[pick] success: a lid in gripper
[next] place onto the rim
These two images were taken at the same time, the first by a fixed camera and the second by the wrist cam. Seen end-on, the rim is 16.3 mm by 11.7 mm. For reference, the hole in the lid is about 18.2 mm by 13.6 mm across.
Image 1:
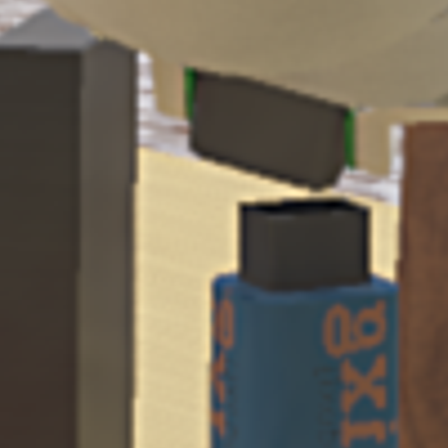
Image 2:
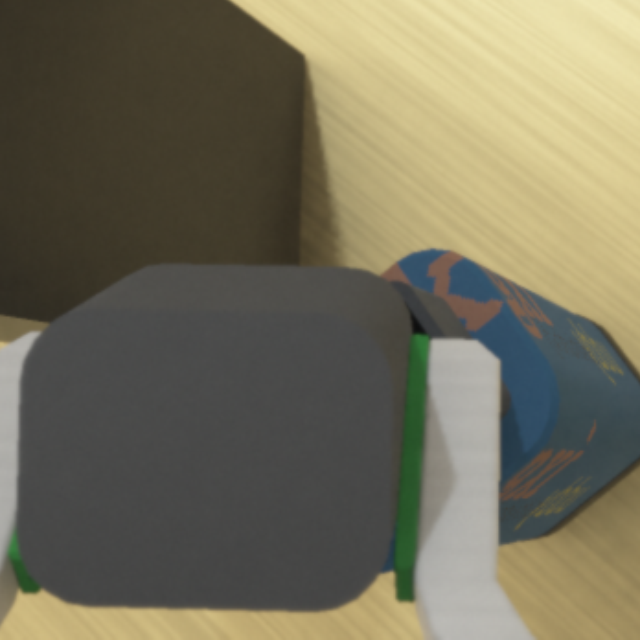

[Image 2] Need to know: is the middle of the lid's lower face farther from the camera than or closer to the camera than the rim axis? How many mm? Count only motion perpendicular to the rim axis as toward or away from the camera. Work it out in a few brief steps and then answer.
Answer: Image 2: leading end at [256, 388], rim at [357, 403]
Image 1: leading end at [269, 150], rim at [305, 205]
Let g be the gap along the axis, d the offset away from image 2's camera, and s the offset downward in image 2
s ≈ -0.2 mm
In image 2 it looks 7.2 mm out along the axis: 0.32 g + 0.95 d = 7.2
In image 1 it looks 7.2 mm out along the axis: 0.98 g + 0.05 d - 0.18 s = 7.2
Solving: g = 7.0 mm, d = 5.2 mm
So: 5.2 mm farther
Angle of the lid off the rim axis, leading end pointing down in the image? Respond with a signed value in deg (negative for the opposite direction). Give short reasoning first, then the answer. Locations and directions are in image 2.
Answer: Leading end at [256, 388]
10 mm back along its center line: [229, 424]
If it were straight, that would be at [197, 380]
The difference has a component of 39.7 px down in the image
At about 16.44 px/mm, that's 39.7 / 16.44 = 2.4 mm
Its rear end leans asin(2.4 / 10) = 14° that way, so its leading end points up in the image
So: -14
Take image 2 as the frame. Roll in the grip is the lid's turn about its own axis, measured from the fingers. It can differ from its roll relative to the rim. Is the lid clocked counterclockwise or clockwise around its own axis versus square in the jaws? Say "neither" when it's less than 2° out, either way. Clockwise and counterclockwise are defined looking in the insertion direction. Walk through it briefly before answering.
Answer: Across its leading end, its midline runs from [101, 385] to [411, 391]
Square in the fingers, that would run from [101, 385] to [411, 391]
So it's rolled about 0°
So: neither
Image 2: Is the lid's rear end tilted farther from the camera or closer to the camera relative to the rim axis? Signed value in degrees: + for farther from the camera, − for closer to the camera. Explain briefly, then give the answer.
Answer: Leading end at [256, 388]
10 mm back along its center line: [229, 424]
If it were straight, that would be at [197, 380]
The difference has a component of 35.0 px closer to the camera
At about 14.53 px/mm, that's 35.0 / 14.53 = 2.4 mm
Its rear end leans asin(2.4 / 10) = 14° that way, so its leading end points farther from the camera
So: -14
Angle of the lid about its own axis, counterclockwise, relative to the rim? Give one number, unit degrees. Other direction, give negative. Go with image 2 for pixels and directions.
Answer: -40
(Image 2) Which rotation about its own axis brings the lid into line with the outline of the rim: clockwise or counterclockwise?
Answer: counterclockwise
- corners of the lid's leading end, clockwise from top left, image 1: [210, 103], [358, 145], [331, 199], [178, 155]
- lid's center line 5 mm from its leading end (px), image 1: [275, 117]
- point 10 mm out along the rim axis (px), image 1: [305, 131]
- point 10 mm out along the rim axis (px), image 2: [310, 398]
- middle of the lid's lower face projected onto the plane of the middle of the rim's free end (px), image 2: [291, 392]
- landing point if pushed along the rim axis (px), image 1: [269, 202]
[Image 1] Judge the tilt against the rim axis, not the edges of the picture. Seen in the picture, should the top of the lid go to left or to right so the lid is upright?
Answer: left
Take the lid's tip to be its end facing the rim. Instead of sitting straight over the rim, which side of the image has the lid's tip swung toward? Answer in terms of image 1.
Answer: Left
